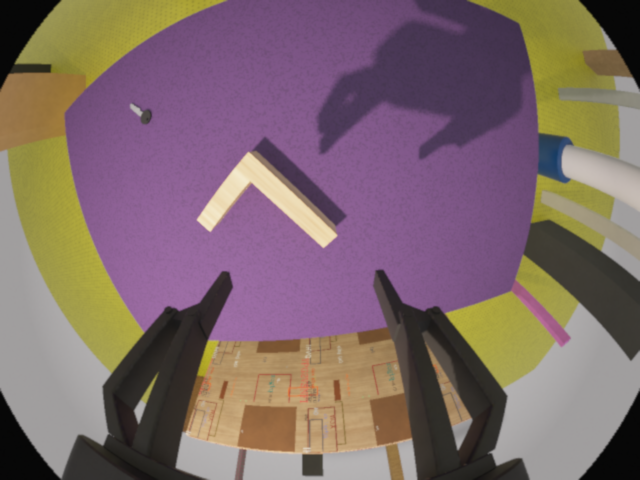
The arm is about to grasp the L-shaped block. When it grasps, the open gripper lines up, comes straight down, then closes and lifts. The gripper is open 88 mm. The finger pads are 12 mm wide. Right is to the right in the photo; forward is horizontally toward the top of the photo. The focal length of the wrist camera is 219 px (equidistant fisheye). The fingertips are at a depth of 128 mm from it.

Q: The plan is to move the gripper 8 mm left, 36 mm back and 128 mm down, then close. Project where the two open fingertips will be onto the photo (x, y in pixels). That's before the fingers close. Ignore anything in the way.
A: (265, 243) and (338, 241)

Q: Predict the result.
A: A finger catches its edge, and pushes it aside.
